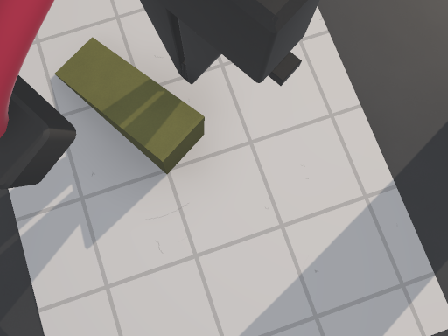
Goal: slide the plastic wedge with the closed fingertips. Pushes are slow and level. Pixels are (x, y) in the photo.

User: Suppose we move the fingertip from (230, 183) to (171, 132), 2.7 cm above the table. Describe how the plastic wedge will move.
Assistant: It slides along with almost no turn.
